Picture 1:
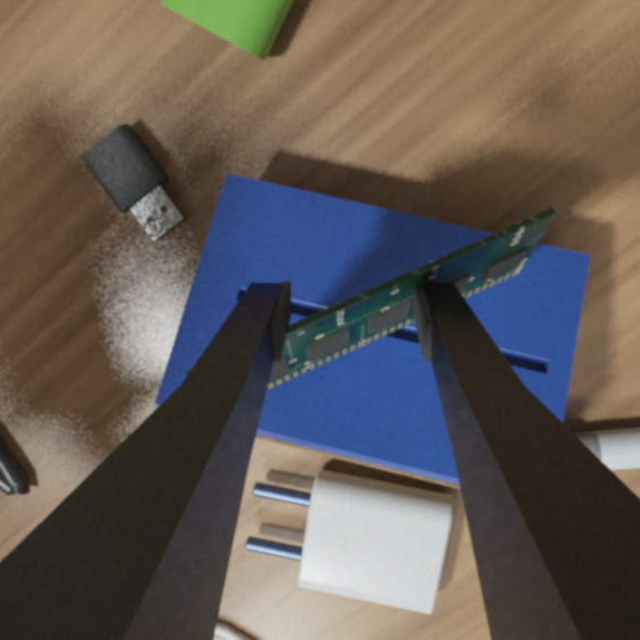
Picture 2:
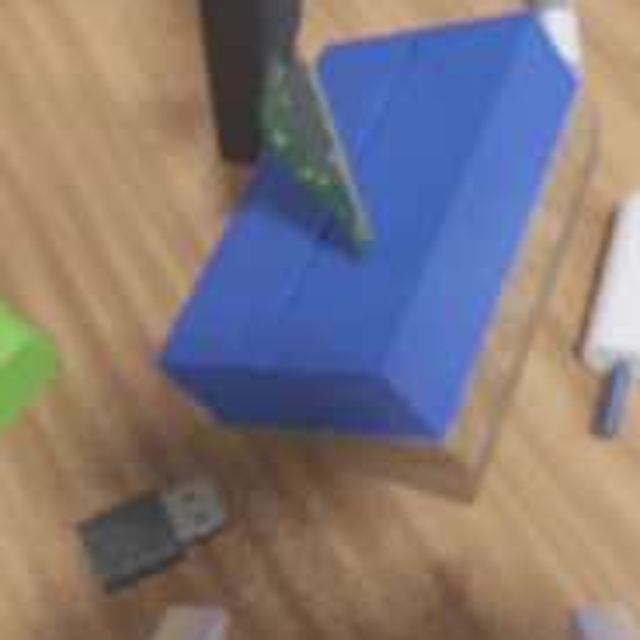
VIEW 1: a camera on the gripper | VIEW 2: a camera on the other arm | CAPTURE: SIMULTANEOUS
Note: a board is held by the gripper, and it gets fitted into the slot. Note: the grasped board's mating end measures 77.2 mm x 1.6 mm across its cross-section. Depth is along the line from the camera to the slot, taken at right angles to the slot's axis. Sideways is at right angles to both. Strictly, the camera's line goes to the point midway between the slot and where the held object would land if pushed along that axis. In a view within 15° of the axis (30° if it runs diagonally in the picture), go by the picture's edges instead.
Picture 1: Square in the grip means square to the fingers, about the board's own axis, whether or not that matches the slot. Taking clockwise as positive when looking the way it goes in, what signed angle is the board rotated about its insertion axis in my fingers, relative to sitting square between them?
-26°
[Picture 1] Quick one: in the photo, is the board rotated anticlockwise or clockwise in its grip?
It's rotated anticlockwise in its grip.
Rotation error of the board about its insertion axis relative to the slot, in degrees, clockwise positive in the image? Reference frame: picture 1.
-39
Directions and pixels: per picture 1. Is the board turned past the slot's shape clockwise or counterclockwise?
counterclockwise
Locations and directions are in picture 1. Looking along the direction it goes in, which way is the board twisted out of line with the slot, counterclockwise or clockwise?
It's twisted 39° counterclockwise out of line.
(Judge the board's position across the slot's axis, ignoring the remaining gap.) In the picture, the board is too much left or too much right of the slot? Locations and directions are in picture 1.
Too much left
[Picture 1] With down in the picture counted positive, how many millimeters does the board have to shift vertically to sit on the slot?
-4.8 mm
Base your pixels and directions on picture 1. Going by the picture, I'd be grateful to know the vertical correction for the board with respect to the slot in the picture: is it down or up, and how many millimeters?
Up, 4.8 mm
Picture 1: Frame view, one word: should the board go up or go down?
up
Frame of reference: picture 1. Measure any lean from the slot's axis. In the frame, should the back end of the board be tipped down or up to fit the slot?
down
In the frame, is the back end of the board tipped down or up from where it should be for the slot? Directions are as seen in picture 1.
up
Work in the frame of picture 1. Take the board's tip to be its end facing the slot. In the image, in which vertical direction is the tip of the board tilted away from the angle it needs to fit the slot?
Down
